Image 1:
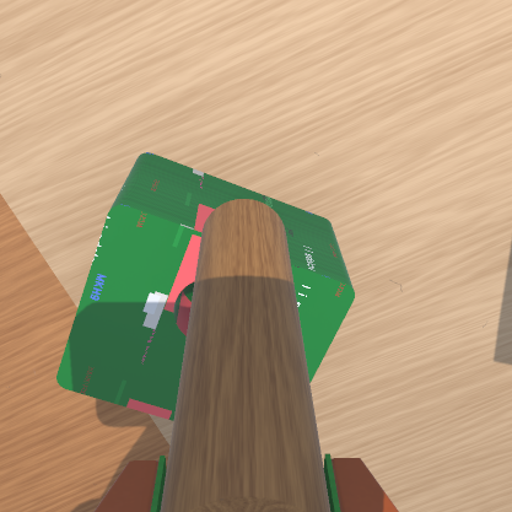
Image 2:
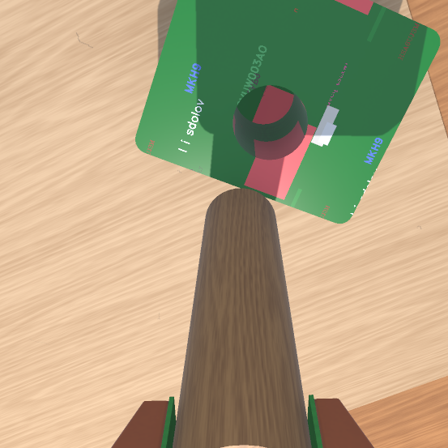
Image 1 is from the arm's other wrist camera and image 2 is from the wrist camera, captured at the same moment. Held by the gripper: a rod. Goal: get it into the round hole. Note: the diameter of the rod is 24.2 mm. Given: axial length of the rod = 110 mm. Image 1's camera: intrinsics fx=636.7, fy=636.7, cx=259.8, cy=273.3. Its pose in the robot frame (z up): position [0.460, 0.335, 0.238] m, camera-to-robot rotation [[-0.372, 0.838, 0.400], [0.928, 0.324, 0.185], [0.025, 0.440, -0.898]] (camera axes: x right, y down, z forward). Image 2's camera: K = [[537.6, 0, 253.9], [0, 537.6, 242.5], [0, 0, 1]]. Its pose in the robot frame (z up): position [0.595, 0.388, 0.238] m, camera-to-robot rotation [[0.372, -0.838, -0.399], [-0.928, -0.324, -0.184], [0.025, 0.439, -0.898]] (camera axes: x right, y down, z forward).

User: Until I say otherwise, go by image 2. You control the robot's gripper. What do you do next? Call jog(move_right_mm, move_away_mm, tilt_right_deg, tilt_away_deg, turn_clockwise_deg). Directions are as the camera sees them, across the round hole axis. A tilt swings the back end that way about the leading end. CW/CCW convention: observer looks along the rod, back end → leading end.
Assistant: jog(12.8, -29.8, 0, 0, 0)

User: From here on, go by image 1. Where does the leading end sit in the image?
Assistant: (243, 238)

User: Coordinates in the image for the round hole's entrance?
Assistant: (212, 312)

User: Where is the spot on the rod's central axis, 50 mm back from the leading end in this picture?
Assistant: (244, 329)

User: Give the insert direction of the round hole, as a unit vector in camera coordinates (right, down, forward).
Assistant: [-0.03, -0.44, 0.90]

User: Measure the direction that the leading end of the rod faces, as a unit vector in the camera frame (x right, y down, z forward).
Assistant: [-0.03, -0.44, 0.90]

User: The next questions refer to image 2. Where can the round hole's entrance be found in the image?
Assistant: (270, 123)

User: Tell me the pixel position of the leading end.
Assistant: (240, 221)

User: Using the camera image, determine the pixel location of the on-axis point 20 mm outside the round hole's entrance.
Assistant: (273, 139)

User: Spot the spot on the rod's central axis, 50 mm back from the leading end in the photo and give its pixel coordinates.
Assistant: (241, 299)

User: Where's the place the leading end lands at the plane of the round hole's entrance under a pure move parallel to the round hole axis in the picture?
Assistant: (240, 208)

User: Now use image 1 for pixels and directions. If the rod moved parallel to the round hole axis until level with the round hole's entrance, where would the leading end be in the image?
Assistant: (243, 223)

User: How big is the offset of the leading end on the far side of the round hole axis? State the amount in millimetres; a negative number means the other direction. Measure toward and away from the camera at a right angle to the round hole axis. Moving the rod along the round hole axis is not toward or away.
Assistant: -31.3

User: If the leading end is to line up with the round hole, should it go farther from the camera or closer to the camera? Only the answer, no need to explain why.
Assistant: farther
